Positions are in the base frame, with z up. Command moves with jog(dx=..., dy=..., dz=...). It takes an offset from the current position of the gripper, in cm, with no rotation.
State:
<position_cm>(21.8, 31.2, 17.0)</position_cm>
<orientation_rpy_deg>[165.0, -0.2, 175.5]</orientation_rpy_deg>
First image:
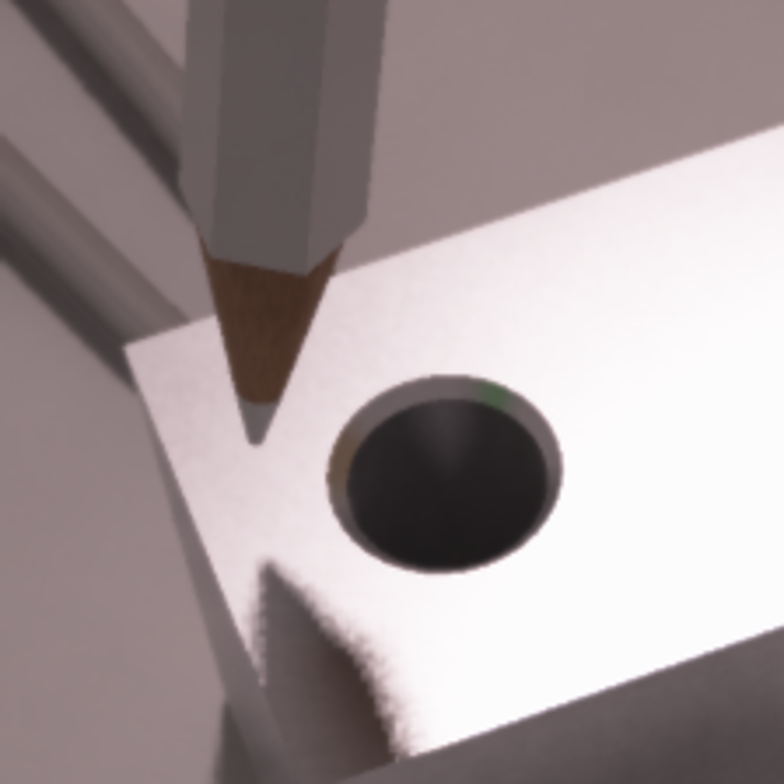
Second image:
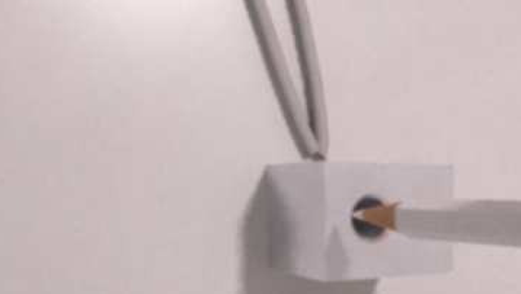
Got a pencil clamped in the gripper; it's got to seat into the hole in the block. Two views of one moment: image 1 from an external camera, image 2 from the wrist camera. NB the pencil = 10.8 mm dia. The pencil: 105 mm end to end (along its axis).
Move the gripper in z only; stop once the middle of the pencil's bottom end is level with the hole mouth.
jog(dx=0.0, dy=0.0, dz=-0.8)
